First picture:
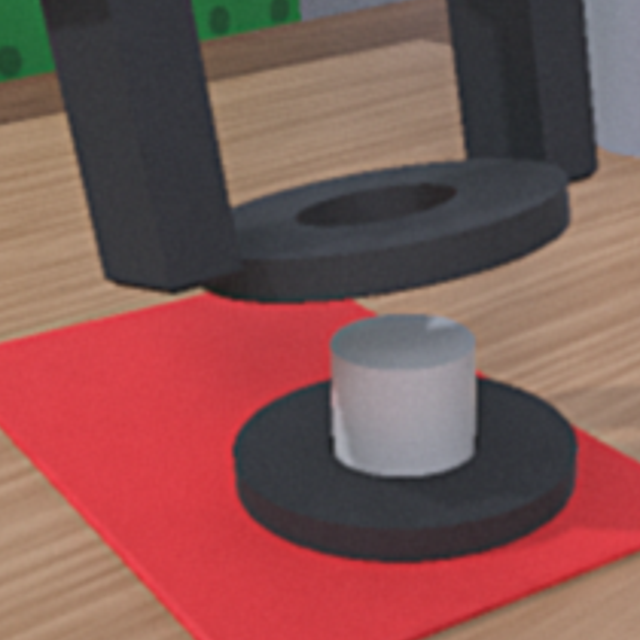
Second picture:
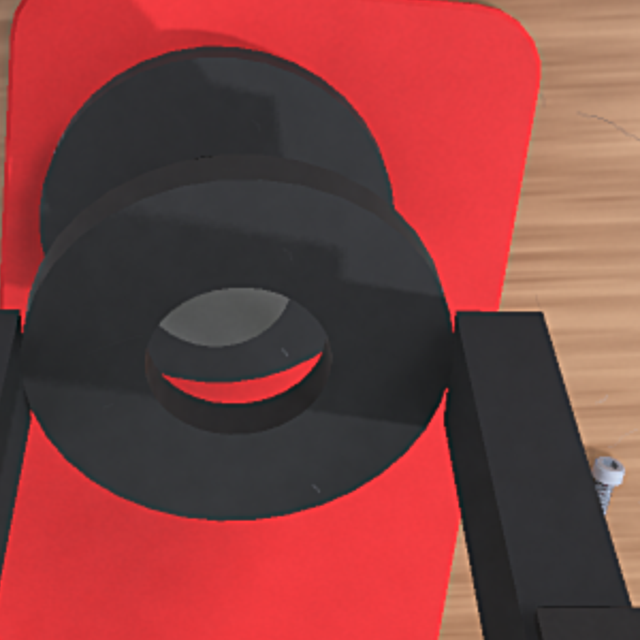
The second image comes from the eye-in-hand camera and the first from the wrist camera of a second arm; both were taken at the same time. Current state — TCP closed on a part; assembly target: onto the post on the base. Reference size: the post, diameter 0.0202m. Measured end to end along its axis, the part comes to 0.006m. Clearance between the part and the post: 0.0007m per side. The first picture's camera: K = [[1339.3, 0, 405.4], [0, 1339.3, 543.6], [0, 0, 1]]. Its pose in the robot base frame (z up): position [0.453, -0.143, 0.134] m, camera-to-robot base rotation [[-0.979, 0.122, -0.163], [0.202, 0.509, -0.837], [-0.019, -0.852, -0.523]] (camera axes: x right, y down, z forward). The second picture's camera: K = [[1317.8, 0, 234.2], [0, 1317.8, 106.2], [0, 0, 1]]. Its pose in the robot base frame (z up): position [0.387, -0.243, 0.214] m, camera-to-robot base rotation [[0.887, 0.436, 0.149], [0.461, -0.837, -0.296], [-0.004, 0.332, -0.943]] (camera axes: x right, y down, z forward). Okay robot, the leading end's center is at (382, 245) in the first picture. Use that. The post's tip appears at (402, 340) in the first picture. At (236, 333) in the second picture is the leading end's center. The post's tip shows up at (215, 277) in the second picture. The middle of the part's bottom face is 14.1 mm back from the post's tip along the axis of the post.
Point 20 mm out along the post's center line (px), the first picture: (399, 198)
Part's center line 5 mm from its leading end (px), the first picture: (376, 208)
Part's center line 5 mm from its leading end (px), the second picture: (238, 360)
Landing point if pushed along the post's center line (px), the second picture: (236, 279)
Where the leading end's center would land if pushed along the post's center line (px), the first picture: (385, 345)
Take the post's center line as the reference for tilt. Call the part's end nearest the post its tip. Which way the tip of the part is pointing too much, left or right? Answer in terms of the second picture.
It points too much to the left.
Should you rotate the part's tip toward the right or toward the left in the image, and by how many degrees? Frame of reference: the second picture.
Toward the right, 2.7°
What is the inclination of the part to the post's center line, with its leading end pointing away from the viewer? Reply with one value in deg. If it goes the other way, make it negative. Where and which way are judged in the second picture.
-9.1
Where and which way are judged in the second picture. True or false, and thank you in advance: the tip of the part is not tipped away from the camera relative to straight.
True
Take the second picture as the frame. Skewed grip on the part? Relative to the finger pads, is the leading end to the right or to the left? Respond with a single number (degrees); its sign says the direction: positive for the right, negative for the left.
-2.6
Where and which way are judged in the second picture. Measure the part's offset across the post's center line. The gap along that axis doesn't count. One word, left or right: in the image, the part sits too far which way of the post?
right
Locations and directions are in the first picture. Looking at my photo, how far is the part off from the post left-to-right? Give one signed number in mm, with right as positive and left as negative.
-2 mm
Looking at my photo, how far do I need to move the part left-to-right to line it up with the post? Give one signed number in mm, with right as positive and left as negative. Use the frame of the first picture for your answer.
+2 mm
